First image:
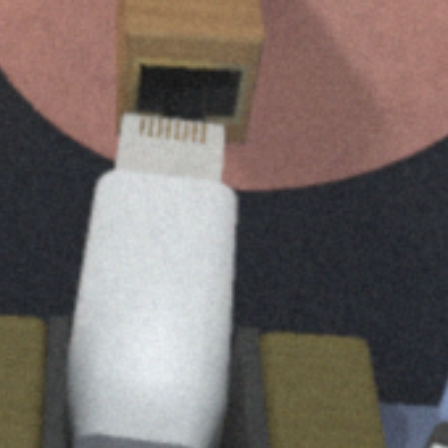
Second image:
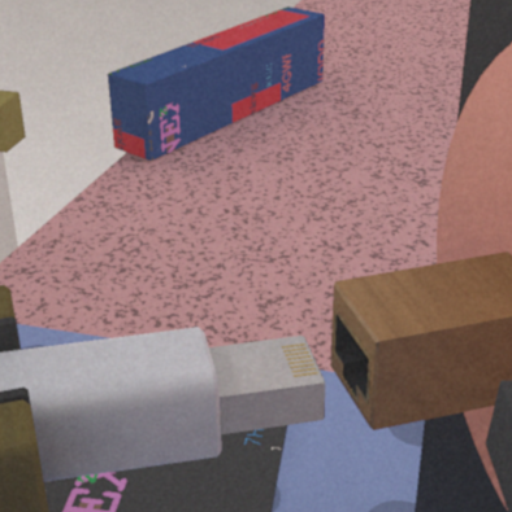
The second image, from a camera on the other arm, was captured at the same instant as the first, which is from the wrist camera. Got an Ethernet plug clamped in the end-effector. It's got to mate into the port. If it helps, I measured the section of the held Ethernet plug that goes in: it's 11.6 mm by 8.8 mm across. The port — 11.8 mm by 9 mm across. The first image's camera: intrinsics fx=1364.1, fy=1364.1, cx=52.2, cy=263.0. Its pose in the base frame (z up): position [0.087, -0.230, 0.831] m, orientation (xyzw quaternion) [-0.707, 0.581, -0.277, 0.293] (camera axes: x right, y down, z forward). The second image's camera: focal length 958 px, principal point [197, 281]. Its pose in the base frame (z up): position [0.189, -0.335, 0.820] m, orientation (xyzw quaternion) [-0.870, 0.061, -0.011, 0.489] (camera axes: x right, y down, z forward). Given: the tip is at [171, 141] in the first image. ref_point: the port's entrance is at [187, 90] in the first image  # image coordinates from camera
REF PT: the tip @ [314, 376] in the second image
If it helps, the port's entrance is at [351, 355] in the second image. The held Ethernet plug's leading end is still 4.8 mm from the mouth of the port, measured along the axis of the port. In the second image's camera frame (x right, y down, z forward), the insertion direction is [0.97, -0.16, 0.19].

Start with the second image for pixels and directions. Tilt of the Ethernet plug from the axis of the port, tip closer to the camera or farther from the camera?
closer

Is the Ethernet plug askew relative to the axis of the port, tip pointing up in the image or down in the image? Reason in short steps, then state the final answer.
Tip at [314, 376]
30 mm back along its center line: [106, 404]
If it were straight, that would be at [108, 416]
The difference has a component of 11.4 px up in the image
At about 7.24 px/mm, that's 11.4 / 7.24 = 1.6 mm
Its tail end leans asin(1.6 / 30) = 3° that way, so its tip points down in the image
Final answer: down

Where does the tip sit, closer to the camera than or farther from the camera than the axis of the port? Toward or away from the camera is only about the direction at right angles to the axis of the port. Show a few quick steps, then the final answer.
The second image: tip at [314, 376], port at [351, 355]
The first image: tip at [171, 141], port at [187, 90]
Let g be the gap along the axis, d the offset away from the second image's camera, and s the offset downward in the second image
s ≈ 2.0 mm
In the second image it looks 5.7 mm out along the axis: 0.94 g + 0.33 d = 5.7
In the first image it looks -2.3 mm across the axis (right is positive): -0.87 d + 0.49 s = -2.3
Solving: g = 4.7 mm, d = 3.8 mm
Final answer: farther

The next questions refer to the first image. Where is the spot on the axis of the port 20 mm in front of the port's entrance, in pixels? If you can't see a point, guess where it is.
[194, 200]

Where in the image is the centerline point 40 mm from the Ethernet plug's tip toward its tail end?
[143, 396]

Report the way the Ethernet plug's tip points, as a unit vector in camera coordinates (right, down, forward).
[0.13, -0.67, 0.73]

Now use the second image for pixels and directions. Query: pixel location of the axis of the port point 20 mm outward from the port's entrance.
[214, 380]

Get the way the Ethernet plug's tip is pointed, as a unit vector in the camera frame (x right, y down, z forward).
[0.99, -0.12, 0.11]

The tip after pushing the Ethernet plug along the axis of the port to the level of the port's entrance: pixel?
[345, 370]

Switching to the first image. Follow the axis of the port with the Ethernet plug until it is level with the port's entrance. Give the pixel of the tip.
[169, 117]
